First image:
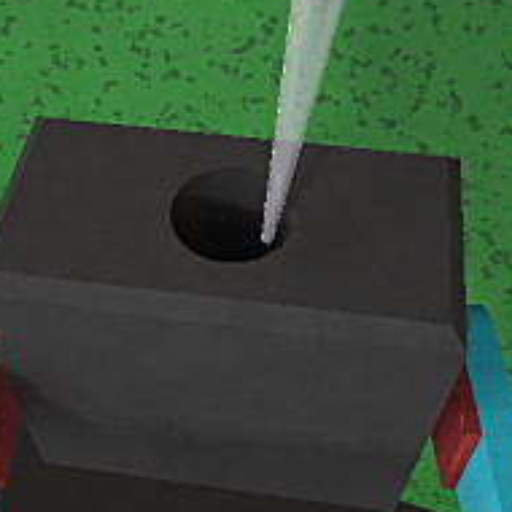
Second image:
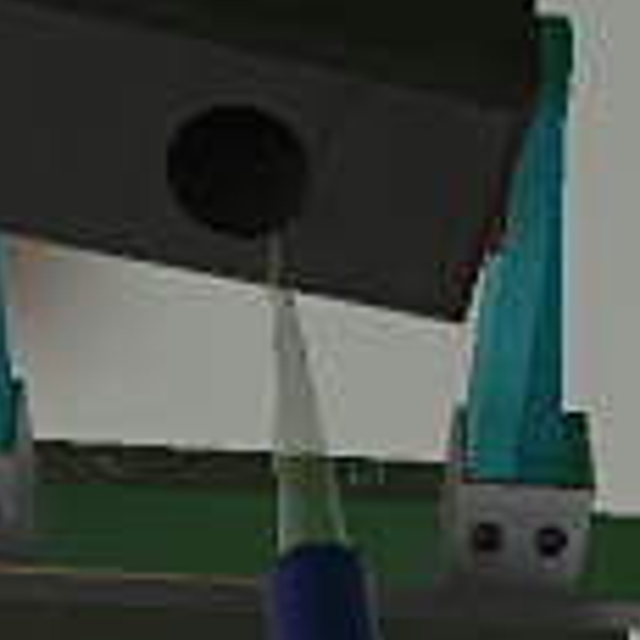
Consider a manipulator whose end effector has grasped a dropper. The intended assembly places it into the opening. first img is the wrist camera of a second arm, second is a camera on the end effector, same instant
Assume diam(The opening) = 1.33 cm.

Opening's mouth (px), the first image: (232, 212)

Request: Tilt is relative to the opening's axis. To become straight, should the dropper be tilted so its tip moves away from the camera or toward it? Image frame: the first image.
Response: It should be tilted so its tip moves away from the camera.

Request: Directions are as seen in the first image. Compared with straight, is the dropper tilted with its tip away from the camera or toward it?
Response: It's tilted with its tip toward the camera.
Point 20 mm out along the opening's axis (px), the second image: (227, 324)
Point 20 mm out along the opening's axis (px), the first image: (232, 60)

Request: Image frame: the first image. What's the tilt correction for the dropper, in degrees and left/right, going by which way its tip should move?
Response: 6.3° right

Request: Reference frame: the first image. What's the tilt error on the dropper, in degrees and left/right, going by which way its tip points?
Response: 6.3° left
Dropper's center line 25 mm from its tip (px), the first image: (314, 17)

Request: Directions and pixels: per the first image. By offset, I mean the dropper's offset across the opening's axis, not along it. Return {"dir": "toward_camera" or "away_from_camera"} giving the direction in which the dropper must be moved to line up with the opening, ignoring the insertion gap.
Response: {"dir": "away_from_camera"}
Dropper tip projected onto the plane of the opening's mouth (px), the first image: (266, 251)
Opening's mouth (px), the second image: (239, 174)
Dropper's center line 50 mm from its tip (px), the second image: (324, 635)
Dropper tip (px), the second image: (275, 241)
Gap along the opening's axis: 2 mm
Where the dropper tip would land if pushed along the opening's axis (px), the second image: (276, 227)

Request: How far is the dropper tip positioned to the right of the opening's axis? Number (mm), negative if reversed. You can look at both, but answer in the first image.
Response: 4

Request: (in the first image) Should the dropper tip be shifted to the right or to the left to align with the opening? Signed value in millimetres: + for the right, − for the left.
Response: -4
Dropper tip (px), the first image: (267, 239)

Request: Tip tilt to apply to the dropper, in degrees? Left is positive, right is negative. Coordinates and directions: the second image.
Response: -6.2°

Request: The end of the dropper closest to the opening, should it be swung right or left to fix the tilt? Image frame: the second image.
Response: It should be swung right.

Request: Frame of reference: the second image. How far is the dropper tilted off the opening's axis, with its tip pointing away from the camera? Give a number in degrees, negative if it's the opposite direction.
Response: 4.3

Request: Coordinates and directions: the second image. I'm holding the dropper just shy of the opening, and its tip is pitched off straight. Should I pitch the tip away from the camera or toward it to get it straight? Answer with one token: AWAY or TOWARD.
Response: TOWARD
